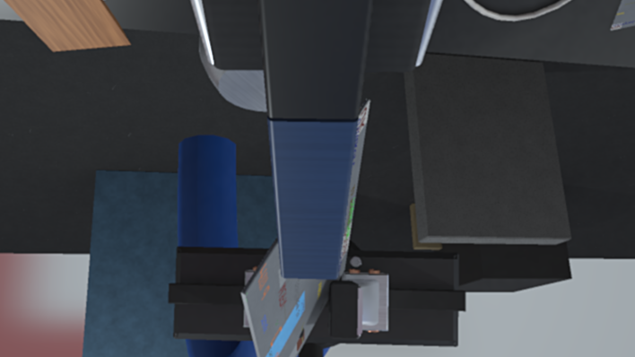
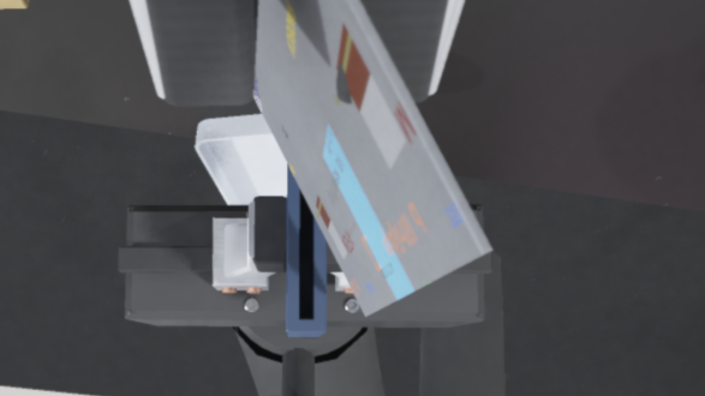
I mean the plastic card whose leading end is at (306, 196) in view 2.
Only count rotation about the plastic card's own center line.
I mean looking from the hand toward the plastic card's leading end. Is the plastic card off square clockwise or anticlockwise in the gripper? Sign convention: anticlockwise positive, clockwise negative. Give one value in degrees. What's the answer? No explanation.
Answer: 27

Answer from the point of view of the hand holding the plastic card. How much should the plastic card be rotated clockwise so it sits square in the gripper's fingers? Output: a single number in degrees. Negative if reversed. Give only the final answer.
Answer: 27

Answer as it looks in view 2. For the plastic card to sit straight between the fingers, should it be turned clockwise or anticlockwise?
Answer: Clockwise
